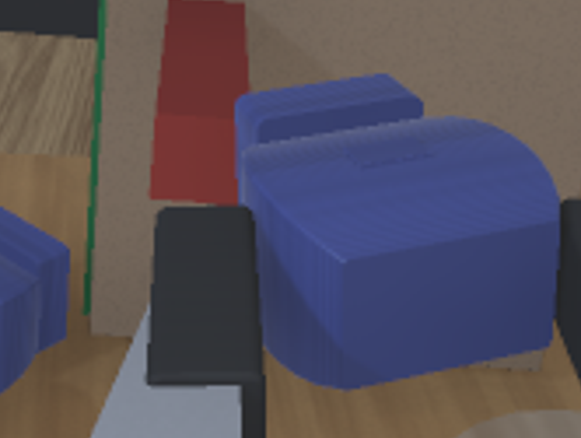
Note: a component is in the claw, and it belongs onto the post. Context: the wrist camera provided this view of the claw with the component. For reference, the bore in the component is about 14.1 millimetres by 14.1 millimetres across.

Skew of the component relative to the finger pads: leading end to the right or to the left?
left

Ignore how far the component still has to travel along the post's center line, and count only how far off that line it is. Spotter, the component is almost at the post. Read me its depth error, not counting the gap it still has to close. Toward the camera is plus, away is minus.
+1.0 mm

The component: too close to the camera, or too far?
Too close

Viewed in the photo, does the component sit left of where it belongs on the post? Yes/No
No

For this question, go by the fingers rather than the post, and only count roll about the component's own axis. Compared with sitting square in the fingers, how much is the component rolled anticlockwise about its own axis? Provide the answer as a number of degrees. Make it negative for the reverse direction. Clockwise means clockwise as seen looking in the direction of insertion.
0.6

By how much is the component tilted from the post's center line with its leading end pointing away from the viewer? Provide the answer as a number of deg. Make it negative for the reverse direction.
0.6

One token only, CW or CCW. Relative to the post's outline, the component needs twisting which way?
CW

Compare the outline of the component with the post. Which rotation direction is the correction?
Clockwise

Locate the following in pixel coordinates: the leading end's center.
(315, 159)

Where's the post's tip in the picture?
(199, 160)

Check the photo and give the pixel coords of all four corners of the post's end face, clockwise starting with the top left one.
(155, 113), (251, 121), (242, 206), (148, 198)

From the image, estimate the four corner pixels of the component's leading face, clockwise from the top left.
(233, 94), (393, 70), (390, 219), (238, 247)

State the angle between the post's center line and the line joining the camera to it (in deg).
26.6

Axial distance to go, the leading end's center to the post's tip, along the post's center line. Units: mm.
4.0 mm

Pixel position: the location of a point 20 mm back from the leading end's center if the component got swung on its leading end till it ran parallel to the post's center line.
(327, 236)

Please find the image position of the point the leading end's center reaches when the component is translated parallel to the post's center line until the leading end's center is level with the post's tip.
(312, 146)
